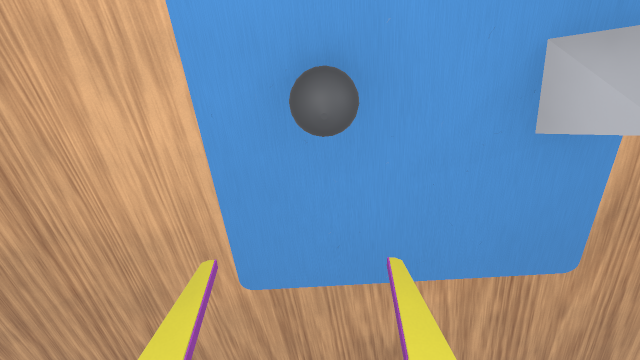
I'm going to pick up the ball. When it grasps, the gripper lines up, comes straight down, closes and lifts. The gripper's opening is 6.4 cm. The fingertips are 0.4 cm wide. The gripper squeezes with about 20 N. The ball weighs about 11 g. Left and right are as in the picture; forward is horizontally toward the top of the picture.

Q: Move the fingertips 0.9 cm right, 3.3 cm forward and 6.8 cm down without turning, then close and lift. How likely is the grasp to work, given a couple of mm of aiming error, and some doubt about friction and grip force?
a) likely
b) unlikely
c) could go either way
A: a
